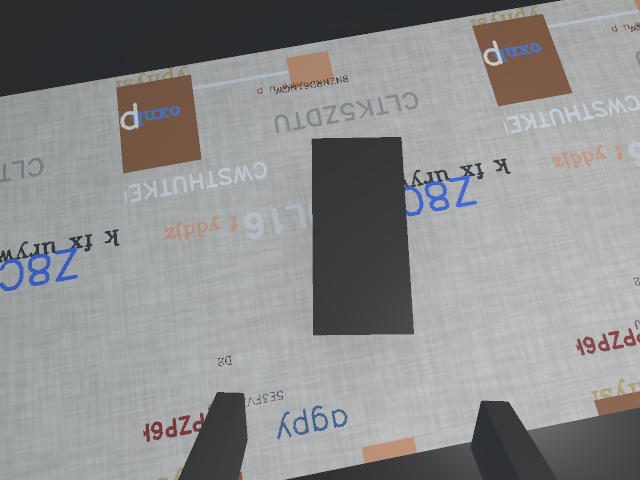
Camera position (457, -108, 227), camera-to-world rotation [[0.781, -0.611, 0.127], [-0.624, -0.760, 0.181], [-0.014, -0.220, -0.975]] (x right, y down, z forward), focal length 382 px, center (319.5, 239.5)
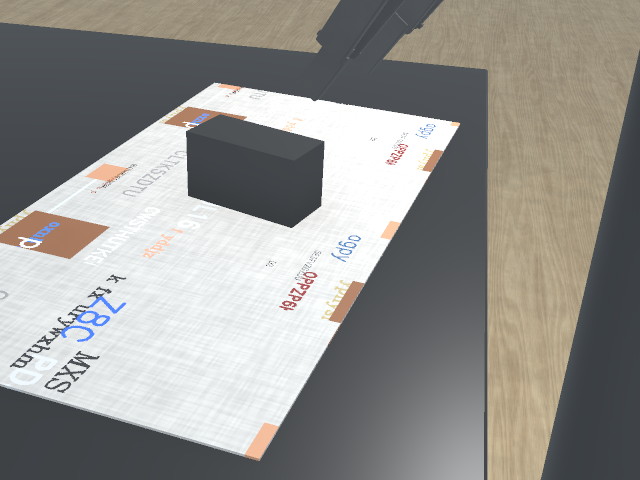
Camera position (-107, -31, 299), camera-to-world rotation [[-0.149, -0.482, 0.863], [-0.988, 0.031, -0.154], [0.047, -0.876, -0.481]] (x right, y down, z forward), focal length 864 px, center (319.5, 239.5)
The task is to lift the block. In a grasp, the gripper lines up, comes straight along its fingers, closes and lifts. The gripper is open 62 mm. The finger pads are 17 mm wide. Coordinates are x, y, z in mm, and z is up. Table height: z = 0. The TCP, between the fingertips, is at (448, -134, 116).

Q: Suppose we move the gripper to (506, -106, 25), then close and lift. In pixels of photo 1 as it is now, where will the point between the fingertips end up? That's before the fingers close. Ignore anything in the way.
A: (393, 263)

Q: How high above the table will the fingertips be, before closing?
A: 25 mm

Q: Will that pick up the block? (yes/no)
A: no

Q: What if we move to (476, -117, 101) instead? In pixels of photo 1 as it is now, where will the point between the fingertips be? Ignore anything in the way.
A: (388, 309)

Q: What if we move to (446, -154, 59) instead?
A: (376, 432)
